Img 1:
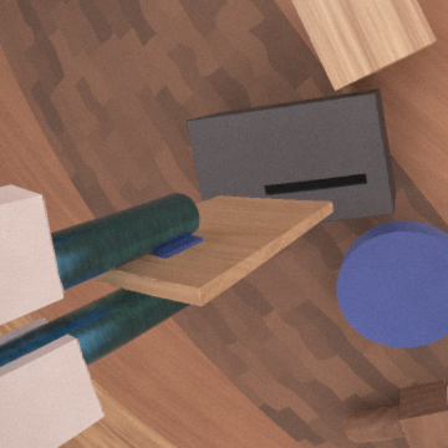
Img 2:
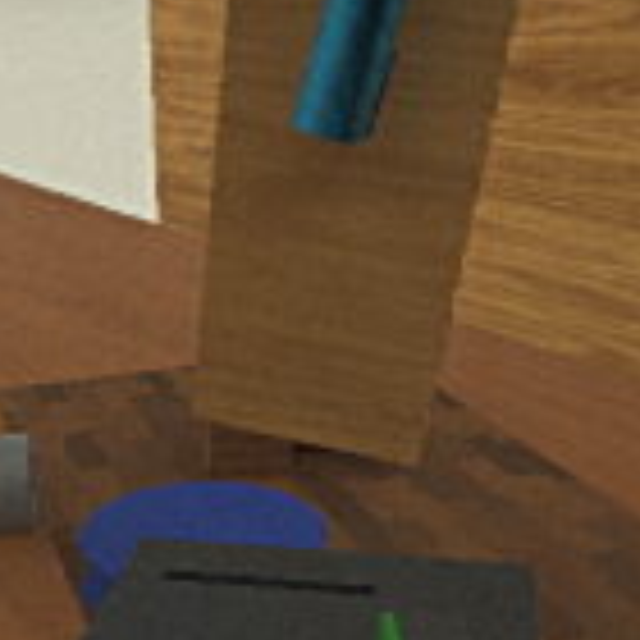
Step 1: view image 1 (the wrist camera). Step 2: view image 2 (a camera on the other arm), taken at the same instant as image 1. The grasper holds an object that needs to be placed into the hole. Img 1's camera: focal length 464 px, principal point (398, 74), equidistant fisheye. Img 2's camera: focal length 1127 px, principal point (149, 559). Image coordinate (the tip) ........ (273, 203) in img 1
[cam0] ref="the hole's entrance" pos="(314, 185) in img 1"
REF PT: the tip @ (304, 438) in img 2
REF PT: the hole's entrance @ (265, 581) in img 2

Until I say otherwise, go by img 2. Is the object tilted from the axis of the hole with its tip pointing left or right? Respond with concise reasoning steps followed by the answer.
Tip at (304, 438)
50 mm back along its center line: (337, 215)
If it were straight, that would be at (308, 206)
The difference has a component of 28.4 px right
At about 5.05 px/mm, that's 28.4 / 5.05 = 5.6 mm
Its rear end leans asin(5.6 / 50) = 6° that way, so its tip points left
Answer: left
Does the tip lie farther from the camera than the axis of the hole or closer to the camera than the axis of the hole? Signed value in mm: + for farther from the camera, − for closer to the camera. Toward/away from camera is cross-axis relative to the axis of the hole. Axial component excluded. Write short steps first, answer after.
Img 2: tip at (304, 438), hole at (265, 581)
Img 1: tip at (273, 203), hole at (314, 185)
Let g be the gap along the axis, d the offset away from img 2's camera, and s the offset to the right in img 2
s ≈ 8.7 mm
In img 2 it looks 32.0 mm out along the axis: 0.88 g + 0.48 d - 0.01 s = 32.0
In img 1 it looks -8.4 mm across the axis (right is positive): 0.81 d - 0.58 s = -8.4
Solving: g = 38.7 mm, d = -4.1 mm
Answer: -4.1
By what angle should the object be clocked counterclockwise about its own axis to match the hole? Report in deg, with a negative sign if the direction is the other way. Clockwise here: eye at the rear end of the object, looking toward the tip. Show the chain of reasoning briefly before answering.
Across its tip, its midline runs from (195, 413) to (419, 463)
Matched to the hole, that would run from (191, 419) to (420, 457)
So it's rolled about 7° clockwise
Answer: 7
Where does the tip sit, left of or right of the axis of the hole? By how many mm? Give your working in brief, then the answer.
Tip at (304, 438), hole at (265, 581)
Gap along the axis ≈ 38.8 mm
Pushed straight in, it lands at (301, 590)
Its miss has a component of 36.2 px right
Scale that way ≈ 4.18 px/mm
Offset = 36.2 / 4.18 = 8.7 mm
Answer: 8.7 mm right
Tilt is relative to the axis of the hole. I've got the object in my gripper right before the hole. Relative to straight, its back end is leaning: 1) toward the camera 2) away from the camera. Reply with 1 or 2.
1
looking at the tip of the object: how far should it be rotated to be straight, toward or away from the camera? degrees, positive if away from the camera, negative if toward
-7°
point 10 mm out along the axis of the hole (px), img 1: (310, 190)
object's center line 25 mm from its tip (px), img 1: (246, 217)
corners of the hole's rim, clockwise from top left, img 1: (263, 185), (365, 173), (366, 183), (265, 195)
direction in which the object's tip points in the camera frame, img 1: [0.16, 0.06, 0.99]
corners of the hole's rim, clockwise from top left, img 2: (163, 568), (374, 585), (373, 595), (159, 577)
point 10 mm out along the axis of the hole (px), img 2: (265, 544)
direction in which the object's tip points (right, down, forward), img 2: [-0.05, 0.82, 0.57]
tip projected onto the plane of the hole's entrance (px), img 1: (295, 181)
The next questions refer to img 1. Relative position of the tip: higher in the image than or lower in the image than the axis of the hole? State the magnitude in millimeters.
1.5 mm higher
